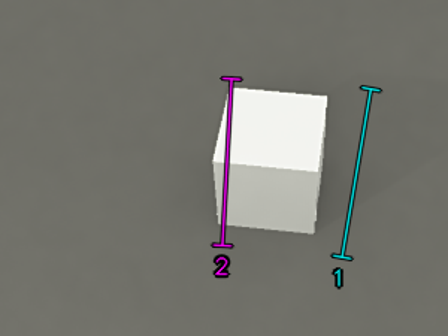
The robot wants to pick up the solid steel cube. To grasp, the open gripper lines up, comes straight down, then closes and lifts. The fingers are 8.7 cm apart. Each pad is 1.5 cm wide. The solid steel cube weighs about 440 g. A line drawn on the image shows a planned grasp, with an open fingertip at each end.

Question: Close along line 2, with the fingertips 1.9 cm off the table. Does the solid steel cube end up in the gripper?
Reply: Yes
